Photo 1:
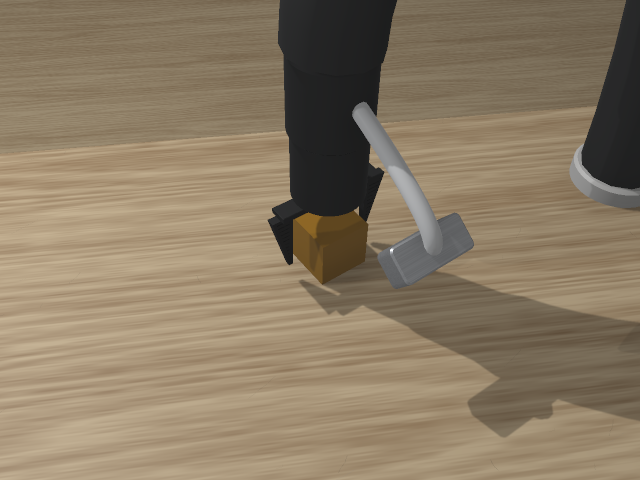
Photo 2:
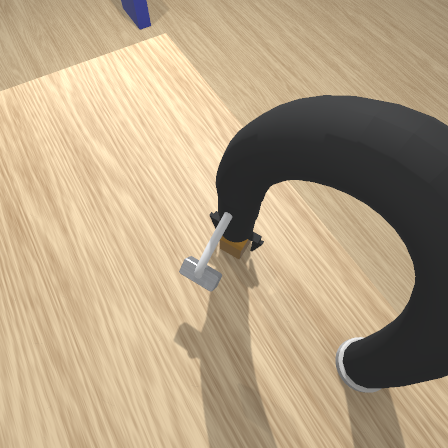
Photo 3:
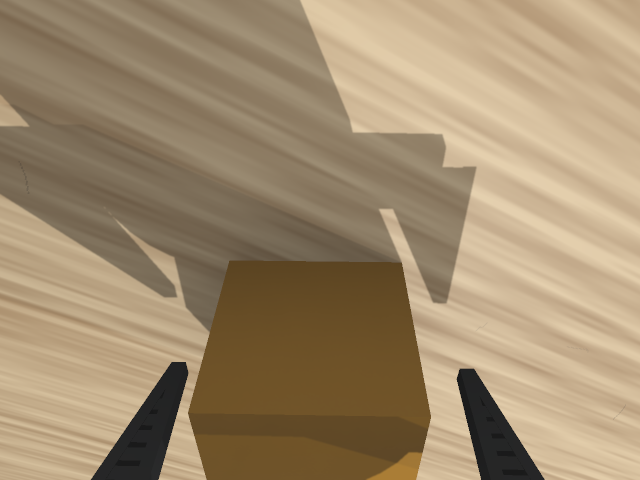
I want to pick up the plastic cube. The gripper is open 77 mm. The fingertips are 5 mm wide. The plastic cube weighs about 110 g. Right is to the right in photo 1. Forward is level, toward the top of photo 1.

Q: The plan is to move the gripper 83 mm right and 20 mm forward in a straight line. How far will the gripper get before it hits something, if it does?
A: About 18 mm
